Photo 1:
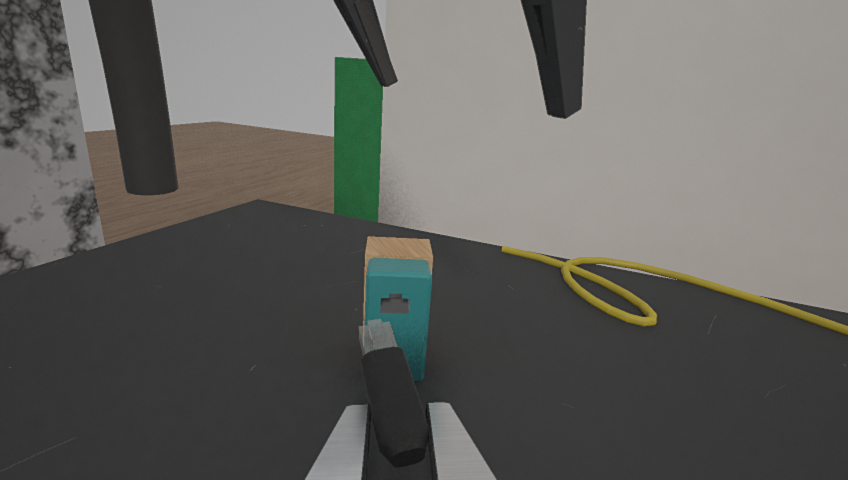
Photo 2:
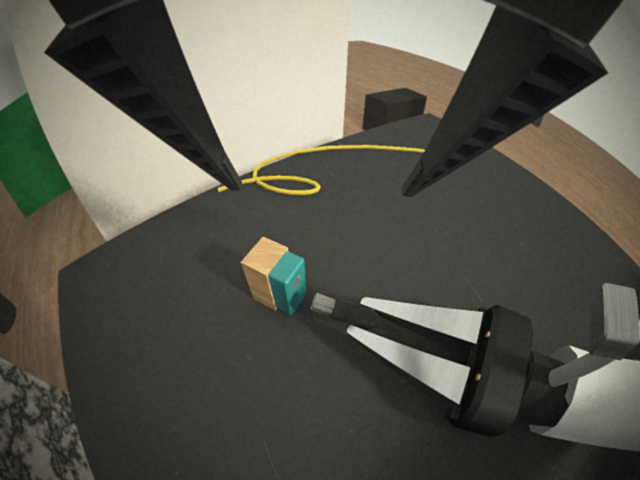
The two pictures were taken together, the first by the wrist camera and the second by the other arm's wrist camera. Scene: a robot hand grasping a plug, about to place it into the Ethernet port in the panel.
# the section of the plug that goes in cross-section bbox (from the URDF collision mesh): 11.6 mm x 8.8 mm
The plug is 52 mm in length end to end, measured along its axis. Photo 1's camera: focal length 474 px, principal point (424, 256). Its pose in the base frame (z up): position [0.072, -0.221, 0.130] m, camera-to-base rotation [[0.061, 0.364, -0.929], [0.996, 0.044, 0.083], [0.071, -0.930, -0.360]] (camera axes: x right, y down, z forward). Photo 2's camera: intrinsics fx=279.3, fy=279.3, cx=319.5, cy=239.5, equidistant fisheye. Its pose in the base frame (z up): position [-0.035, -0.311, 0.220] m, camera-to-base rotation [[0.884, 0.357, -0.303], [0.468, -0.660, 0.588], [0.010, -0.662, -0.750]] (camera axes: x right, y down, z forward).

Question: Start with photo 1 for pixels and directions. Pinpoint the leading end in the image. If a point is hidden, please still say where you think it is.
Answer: (374, 329)
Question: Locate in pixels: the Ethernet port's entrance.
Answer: (395, 305)
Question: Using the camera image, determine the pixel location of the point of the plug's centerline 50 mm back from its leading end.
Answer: (407, 451)
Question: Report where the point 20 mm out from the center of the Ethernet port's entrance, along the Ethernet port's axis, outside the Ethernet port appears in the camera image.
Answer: (395, 330)
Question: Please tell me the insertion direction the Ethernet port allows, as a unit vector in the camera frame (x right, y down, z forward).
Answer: [-0.06, -0.36, 0.93]
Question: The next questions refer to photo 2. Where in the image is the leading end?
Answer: (313, 301)
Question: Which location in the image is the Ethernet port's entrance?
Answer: (296, 282)
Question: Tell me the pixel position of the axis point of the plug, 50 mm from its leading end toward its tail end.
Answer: (374, 321)
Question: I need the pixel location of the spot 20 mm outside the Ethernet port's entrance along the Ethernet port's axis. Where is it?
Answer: (319, 293)
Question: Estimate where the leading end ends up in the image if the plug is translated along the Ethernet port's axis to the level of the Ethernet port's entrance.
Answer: (291, 290)
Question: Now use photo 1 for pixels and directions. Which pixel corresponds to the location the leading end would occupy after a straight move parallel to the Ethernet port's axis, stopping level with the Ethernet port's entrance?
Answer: (375, 305)
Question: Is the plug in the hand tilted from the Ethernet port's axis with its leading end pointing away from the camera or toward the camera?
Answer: Toward
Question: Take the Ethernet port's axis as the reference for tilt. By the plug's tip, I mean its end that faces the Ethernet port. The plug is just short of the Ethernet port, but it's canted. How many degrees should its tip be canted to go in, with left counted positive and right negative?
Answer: -13.7°
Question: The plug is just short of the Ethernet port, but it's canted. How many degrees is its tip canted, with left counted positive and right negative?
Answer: +13.7°
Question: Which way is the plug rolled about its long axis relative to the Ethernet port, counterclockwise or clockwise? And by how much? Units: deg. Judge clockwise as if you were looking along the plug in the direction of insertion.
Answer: Counterclockwise, 3.3°
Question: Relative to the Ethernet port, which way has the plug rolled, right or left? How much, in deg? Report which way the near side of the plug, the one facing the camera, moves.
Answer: Left, 3.3°
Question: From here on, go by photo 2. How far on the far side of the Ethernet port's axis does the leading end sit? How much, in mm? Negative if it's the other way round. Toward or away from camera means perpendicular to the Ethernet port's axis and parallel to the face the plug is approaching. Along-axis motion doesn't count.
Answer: -3
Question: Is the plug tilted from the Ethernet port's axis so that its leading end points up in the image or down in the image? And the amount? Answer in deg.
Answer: Down, 5.2°
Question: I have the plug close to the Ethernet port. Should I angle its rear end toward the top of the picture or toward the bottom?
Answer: Bottom
